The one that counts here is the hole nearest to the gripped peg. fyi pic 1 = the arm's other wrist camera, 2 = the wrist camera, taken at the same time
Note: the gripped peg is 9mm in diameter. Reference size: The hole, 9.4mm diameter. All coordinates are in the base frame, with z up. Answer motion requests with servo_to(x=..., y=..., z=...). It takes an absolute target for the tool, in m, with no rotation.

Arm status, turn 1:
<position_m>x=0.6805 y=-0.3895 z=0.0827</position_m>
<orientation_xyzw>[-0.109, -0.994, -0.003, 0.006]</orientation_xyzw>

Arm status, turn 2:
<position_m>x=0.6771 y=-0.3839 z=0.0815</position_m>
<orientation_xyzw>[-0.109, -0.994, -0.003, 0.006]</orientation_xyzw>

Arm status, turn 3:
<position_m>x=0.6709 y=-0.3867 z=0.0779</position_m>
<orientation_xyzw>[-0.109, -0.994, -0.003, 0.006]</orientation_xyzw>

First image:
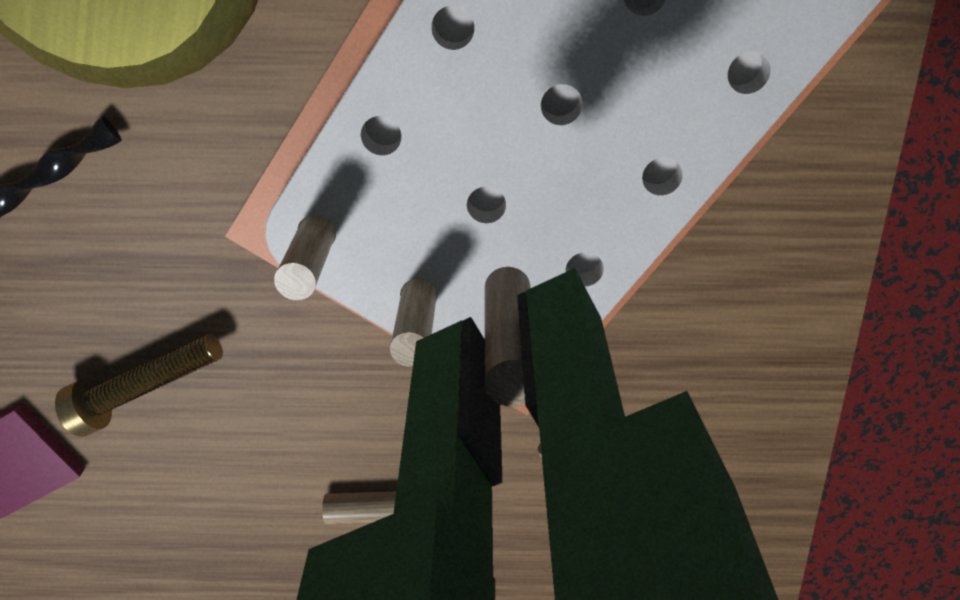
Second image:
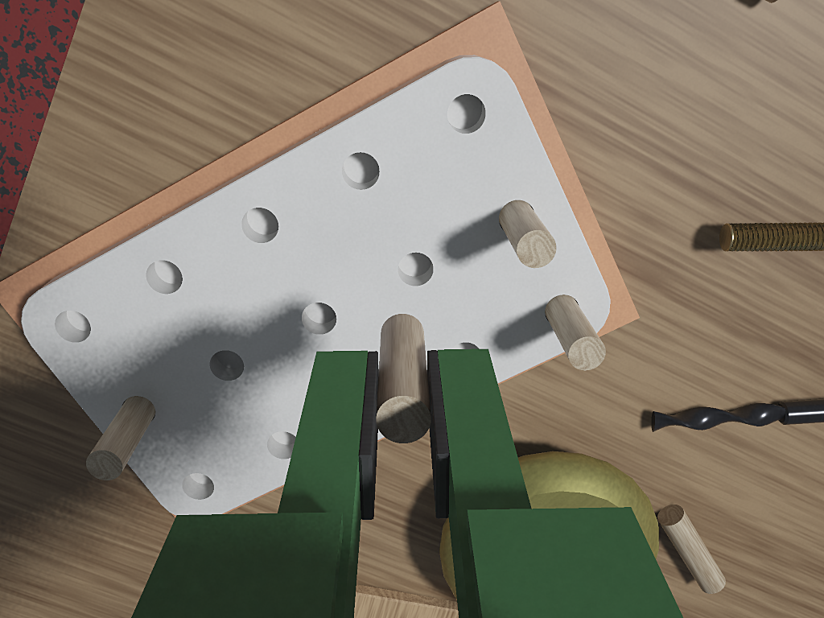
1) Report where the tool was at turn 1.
x=0.6805 y=-0.3895 z=0.0827
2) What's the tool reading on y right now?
-0.3867
